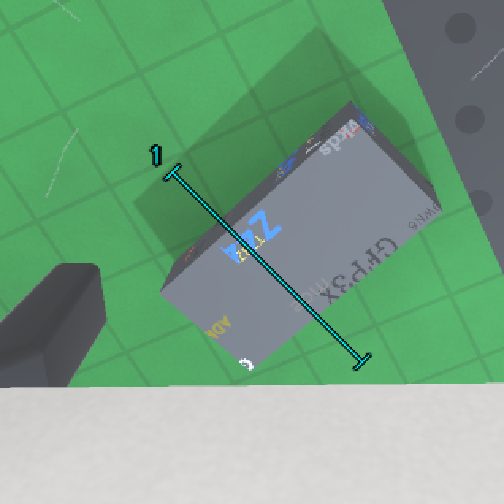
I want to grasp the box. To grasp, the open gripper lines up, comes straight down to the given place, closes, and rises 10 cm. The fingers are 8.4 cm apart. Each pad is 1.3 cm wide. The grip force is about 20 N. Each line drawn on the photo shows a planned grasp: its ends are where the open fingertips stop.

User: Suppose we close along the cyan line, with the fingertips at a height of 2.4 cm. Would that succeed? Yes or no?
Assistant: No
